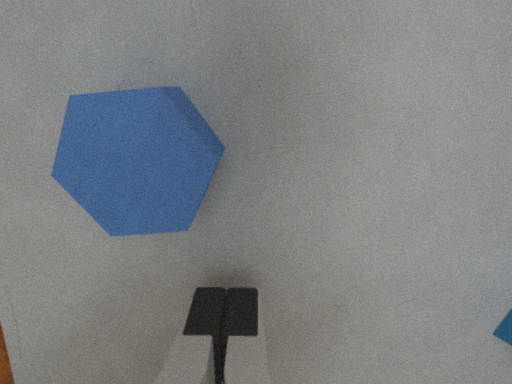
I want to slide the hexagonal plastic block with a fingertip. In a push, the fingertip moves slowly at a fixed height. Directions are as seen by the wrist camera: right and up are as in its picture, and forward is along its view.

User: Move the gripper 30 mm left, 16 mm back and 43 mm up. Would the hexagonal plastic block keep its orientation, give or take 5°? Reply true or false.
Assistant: false

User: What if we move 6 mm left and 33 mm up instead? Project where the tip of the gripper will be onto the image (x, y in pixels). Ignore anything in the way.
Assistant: [210, 218]

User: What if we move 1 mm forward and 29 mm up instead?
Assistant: [228, 229]
